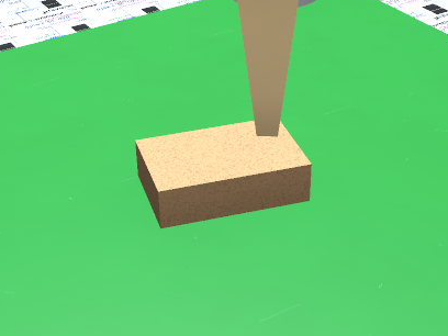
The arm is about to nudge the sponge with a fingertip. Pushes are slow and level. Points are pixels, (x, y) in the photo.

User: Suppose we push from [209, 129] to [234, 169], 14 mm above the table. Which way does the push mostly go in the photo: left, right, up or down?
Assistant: down

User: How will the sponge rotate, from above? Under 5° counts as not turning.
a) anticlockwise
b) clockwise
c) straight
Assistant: b
